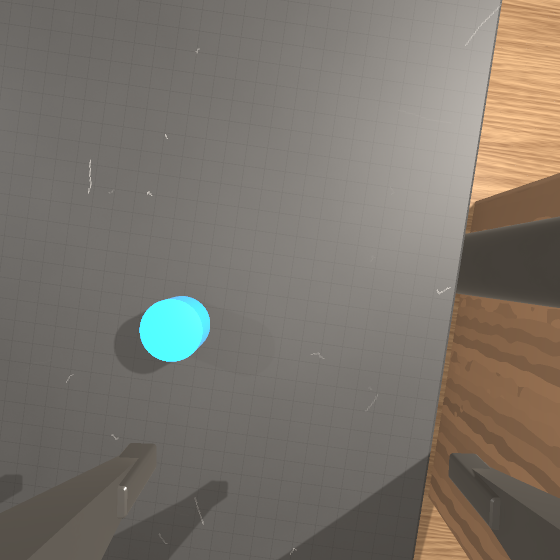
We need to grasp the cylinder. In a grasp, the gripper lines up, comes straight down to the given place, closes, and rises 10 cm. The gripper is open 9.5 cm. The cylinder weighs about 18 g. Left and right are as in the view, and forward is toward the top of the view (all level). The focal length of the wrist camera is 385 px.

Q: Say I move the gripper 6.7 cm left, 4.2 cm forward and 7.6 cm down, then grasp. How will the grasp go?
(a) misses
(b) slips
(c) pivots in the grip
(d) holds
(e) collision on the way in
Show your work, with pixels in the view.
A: Open fingertips: [73, 305] and [256, 311]
Their height above the table: 2.6 cm
Way in: clear.
Between the pads: nothing. They close 0.3 cm short of it.
Answer: a

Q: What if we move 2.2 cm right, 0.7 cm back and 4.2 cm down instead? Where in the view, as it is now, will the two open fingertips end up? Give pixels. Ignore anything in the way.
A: [237, 426] and [456, 433]

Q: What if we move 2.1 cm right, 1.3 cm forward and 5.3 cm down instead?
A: [238, 372] and [444, 379]

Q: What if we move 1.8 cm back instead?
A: [157, 511] and [447, 520]

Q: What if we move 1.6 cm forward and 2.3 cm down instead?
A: [175, 386] and [422, 394]
